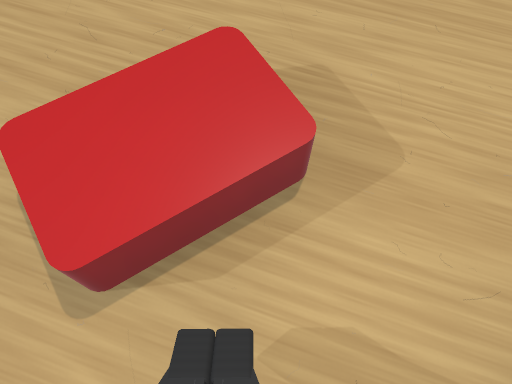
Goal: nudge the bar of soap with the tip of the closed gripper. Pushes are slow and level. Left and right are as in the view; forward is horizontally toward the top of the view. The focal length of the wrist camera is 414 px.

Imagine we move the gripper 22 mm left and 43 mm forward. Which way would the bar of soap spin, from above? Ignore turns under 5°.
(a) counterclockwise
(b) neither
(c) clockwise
c
